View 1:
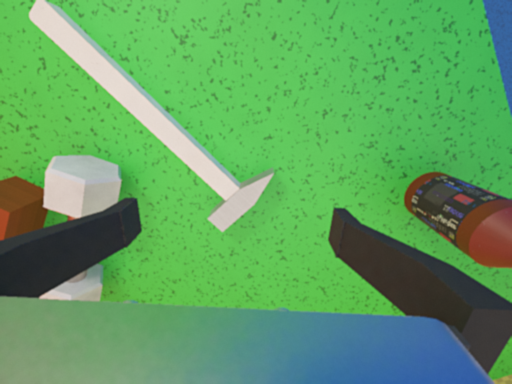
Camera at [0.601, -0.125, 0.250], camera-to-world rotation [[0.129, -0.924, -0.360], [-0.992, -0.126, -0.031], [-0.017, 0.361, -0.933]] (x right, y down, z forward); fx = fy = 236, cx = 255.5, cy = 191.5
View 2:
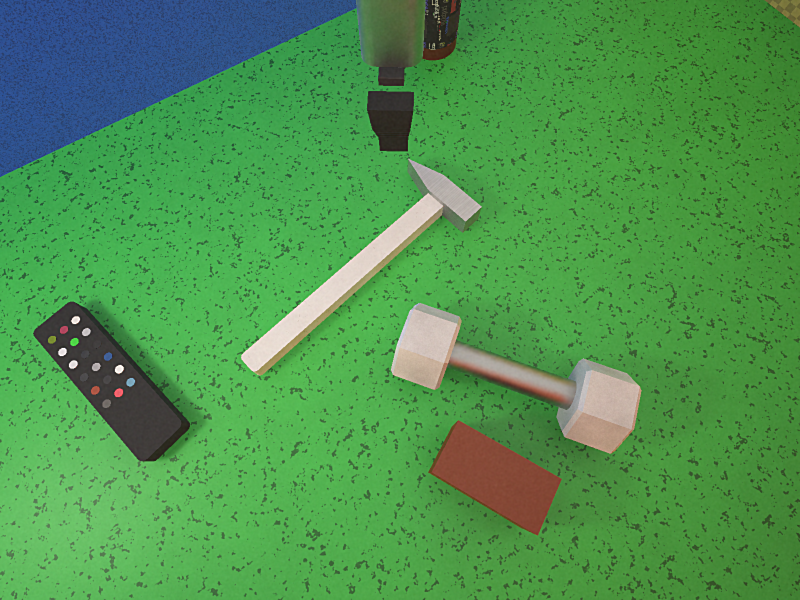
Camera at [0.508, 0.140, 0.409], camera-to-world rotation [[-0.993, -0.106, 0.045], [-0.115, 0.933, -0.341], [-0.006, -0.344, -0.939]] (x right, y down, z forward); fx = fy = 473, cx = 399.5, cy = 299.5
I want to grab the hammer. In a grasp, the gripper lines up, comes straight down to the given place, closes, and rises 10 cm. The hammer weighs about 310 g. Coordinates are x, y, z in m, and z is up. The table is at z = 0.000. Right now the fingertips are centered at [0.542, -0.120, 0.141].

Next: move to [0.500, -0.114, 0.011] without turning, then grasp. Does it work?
Yes.

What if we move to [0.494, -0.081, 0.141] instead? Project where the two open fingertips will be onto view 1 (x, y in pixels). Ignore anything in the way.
[77, 280] and [245, 288]

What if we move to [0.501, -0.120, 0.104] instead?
[166, 243] and [302, 249]

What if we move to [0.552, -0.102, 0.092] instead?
[146, 167] and [289, 174]
